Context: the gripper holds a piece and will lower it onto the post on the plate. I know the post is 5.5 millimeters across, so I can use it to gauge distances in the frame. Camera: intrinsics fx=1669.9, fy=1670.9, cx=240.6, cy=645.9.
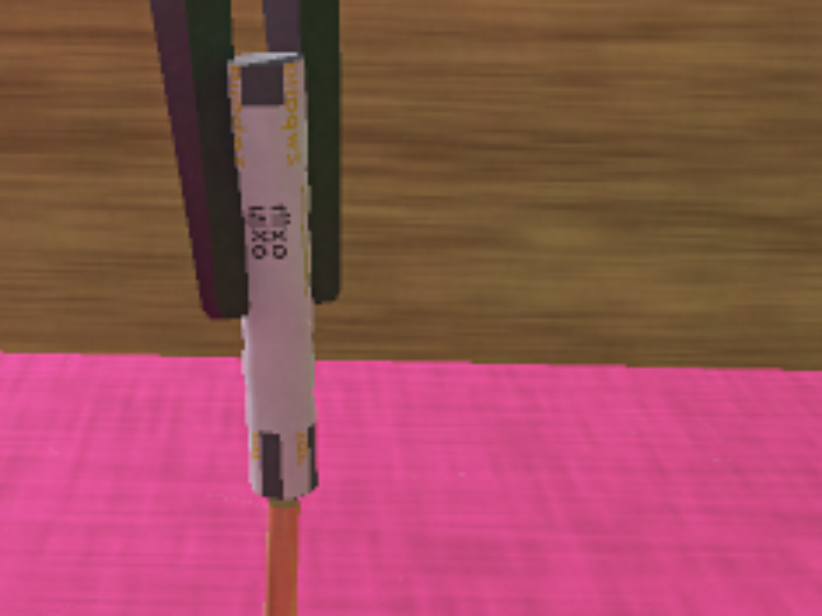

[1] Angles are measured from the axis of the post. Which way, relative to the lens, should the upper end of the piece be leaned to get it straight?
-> Away from the lens

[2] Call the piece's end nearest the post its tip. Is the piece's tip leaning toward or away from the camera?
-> It's leaning away from the camera.

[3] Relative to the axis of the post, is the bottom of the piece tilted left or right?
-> right
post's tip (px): (283,502)
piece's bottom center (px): (284,486)
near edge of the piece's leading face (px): (284,500)
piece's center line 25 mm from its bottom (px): (278,342)
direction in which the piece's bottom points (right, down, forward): [0.05, 0.88, 0.48]
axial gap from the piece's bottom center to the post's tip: 2.3 mm
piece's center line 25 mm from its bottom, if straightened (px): (288,340)
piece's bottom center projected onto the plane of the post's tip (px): (284,499)
